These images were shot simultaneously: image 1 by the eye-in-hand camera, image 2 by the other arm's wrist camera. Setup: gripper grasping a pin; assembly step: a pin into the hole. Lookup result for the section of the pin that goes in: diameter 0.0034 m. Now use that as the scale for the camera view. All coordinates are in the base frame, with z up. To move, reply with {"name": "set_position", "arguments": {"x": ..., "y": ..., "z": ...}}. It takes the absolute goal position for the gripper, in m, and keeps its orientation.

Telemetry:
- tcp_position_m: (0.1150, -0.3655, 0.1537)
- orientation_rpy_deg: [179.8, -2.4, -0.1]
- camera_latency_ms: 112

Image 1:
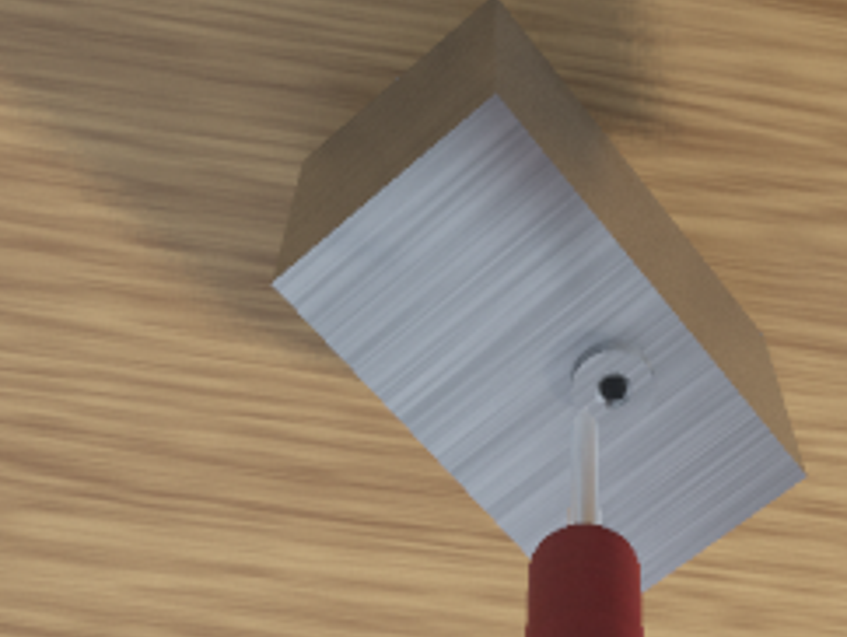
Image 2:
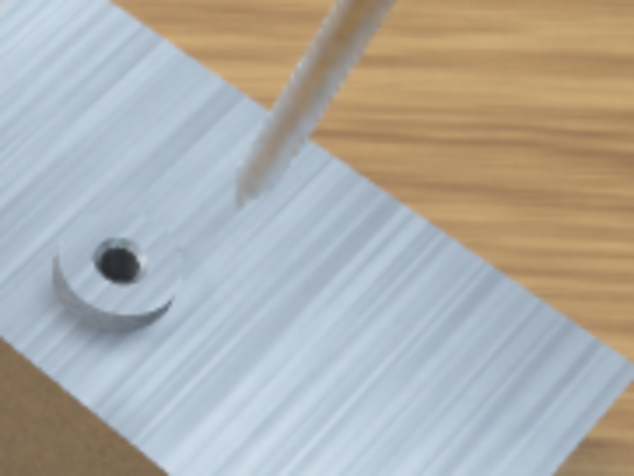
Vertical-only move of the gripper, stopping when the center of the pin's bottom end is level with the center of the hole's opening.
{"name": "set_position", "arguments": {"x": 0.1150, "y": -0.3655, "z": 0.1367}}
